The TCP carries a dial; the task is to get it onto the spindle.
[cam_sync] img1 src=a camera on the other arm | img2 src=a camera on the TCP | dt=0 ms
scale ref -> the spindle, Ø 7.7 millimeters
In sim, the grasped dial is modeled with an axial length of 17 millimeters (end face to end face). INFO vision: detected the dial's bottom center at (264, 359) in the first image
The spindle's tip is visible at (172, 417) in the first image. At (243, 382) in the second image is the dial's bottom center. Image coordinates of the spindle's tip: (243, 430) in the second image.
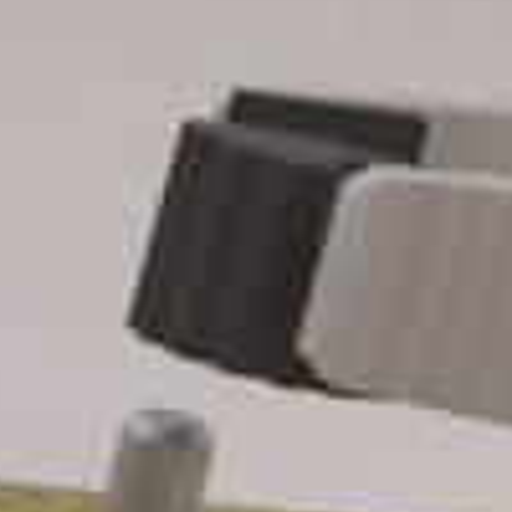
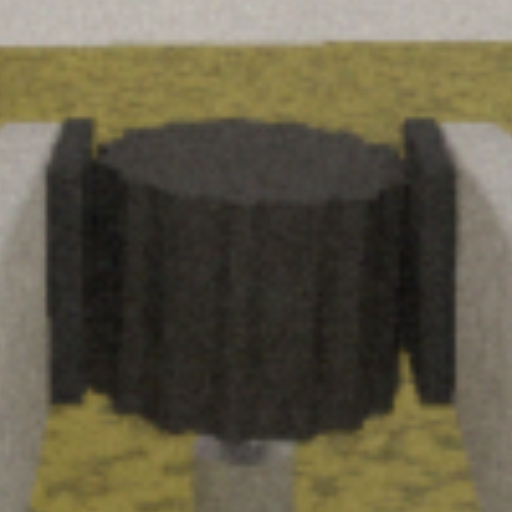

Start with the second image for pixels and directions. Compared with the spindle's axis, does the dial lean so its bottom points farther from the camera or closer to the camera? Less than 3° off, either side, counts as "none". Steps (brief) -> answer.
If it were straight, the dial would be seen about 71° from end-on
It's seen about 69° from end-on
Its upper end leans 71 - 69 = 2° closer to the camera, so its bottom points farther from the camera
Answer: none
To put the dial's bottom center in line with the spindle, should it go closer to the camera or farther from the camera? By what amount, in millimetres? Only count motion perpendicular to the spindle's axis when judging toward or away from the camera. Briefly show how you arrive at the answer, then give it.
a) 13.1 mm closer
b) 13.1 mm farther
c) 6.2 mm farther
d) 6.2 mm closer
The second image: bottom at (243, 382), spindle at (243, 430)
The first image: bottom at (264, 359), spindle at (172, 417)
Let g be the gap along the axis, d the offset away from the second image's camera, and s the offset to the right in the second image
s ≈ 0.0 mm
In the second image it looks 3.4 mm out along the axis: 0.94 g + 0.34 d = 3.4
In the first image it looks 5.8 mm across the axis (right is positive): -0.93 d - 0.35 s = 5.8
Solving: g = 5.9 mm, d = -6.2 mm
Answer: c
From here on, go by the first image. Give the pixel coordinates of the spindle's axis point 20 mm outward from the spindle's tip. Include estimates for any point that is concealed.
(234, 177)
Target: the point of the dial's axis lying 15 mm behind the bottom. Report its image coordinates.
(317, 177)
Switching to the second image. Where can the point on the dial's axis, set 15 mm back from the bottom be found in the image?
(253, 183)
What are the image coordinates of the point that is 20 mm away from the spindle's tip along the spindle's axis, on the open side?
(243, 172)
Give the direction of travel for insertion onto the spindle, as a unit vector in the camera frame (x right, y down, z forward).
[0.00, 0.98, 0.18]
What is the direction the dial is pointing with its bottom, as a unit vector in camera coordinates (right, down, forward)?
[-0.05, 0.97, 0.22]
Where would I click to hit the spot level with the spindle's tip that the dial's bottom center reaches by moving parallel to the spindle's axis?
(243, 460)
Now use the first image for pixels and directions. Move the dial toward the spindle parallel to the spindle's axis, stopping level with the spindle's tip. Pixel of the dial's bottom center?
(245, 427)
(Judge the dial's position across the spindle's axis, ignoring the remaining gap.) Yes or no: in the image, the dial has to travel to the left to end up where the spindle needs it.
Yes
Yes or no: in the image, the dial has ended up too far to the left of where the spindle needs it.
No
